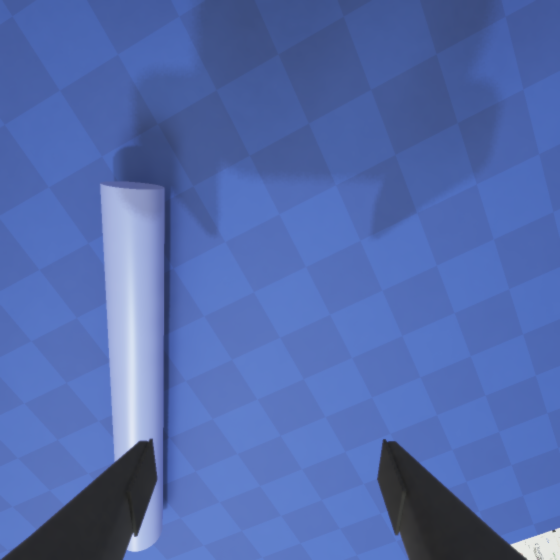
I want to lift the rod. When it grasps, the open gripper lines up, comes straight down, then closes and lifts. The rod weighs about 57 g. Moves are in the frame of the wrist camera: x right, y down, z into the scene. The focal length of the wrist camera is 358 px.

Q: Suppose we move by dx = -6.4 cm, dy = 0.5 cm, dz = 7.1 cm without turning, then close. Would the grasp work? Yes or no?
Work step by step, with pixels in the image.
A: Open fingertips: [66, 389] and [191, 390]
Their height above the table: 1.0 cm
Way in: clear.
The fingers overlap it by 1.1 cm from their tips.
Width at the pads: 2.1 cm
Once gripped, the pads press on it head-on.
Weight: about 57 g
Center of mass: [137, 389], 0.1 cm horizontally from the middle of where it's gripped
The pads can hold that.
Answer: Yes

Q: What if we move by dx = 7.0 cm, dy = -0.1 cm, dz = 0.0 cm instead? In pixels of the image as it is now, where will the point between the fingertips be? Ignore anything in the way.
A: [554, 456]

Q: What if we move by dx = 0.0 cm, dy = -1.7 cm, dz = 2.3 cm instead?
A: [270, 367]
